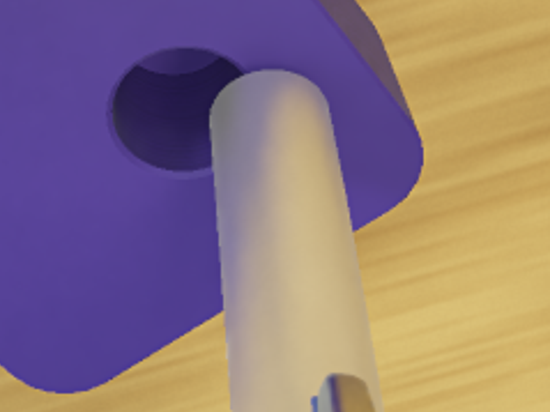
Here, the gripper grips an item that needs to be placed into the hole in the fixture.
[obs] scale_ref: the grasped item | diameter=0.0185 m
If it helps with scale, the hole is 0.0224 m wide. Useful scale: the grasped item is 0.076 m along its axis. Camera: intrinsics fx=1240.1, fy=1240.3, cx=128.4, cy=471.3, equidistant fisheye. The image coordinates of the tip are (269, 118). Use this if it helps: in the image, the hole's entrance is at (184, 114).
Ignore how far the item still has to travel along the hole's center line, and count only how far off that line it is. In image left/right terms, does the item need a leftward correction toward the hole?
Yes

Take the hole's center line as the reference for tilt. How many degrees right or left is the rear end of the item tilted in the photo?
2.0° left.

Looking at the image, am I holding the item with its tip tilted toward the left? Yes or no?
No

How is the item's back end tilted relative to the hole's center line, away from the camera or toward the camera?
Away

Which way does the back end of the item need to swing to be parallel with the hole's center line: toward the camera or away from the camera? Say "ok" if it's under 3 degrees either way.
Toward
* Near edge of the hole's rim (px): (173, 52)
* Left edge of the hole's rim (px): (113, 125)
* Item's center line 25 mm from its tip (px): (284, 226)
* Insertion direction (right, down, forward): [-0.02, -0.73, 0.69]
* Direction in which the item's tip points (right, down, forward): [0.00, -0.80, 0.60]
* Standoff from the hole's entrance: 0.24 cm
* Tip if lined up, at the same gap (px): (185, 122)
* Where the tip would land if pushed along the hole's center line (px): (268, 111)
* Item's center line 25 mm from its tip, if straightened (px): (288, 210)
